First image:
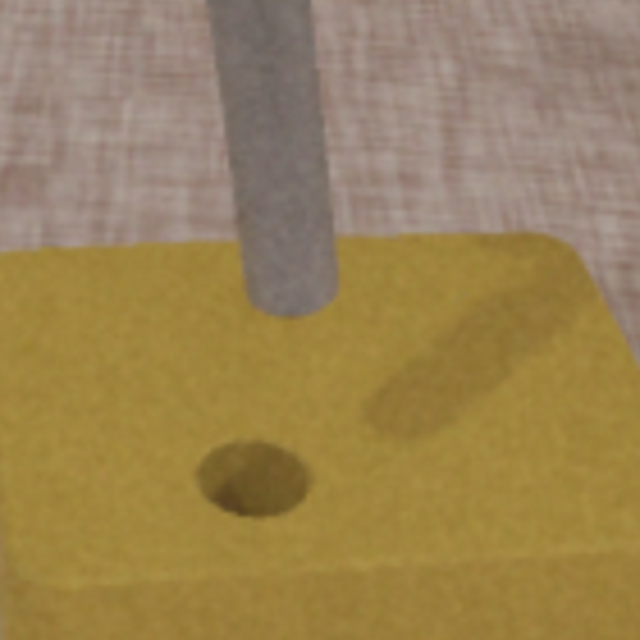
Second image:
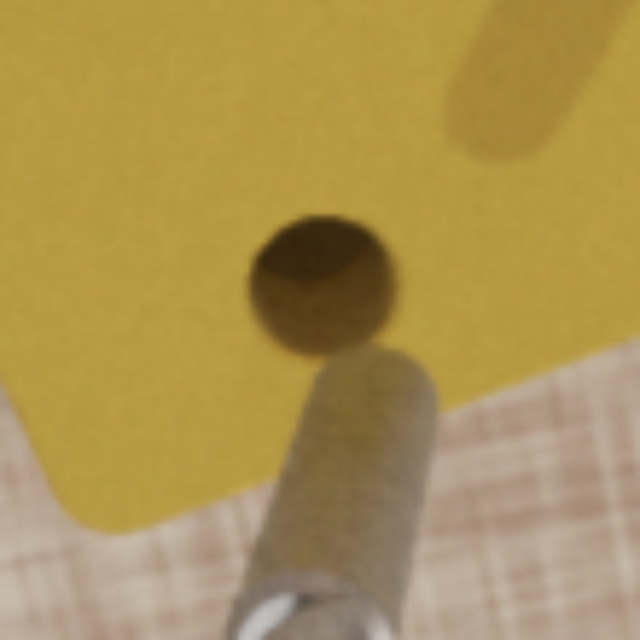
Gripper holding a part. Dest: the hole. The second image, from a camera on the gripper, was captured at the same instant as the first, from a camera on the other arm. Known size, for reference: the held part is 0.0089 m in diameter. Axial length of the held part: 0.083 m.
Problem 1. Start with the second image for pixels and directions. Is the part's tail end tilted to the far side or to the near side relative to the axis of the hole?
near side
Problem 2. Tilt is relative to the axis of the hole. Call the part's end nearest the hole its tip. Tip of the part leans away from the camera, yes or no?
Yes
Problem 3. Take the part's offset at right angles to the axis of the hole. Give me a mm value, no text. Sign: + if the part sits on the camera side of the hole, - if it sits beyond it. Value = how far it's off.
-0.8
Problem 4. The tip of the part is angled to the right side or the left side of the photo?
It is angled to the right side.
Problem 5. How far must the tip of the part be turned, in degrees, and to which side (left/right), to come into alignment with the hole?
10 degrees, left
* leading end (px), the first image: (293, 296)
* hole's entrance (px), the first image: (253, 474)
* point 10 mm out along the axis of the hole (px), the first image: (262, 400)
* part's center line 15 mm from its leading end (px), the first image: (278, 159)
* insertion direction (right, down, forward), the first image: [-0.01, 0.69, 0.73]
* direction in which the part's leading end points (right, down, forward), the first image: [0.17, 0.72, 0.68]
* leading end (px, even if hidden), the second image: (375, 402)
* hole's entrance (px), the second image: (322, 289)
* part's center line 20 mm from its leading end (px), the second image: (343, 521)
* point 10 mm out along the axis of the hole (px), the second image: (332, 331)
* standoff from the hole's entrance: 23.8 mm
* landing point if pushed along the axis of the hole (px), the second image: (346, 294)
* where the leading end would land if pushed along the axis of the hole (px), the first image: (270, 480)
